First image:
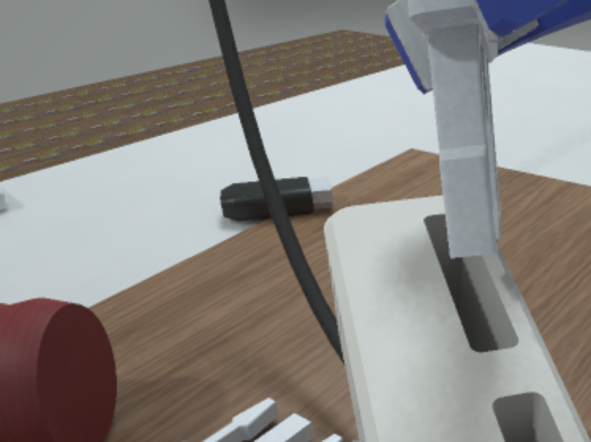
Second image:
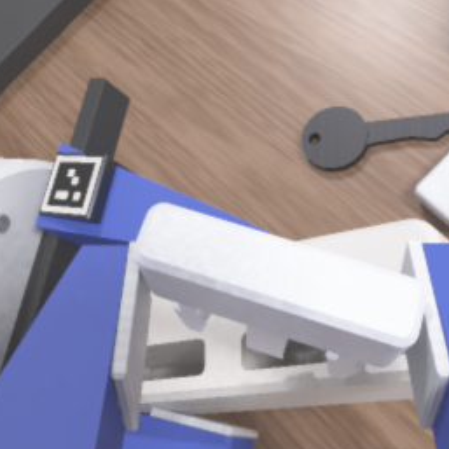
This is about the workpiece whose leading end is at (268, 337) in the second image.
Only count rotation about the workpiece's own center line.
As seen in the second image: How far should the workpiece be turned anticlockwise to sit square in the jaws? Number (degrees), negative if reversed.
+18
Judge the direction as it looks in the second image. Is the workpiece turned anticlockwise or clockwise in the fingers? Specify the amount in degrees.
18° clockwise
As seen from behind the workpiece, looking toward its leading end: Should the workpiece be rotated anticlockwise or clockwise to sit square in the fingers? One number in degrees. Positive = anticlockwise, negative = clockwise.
+18
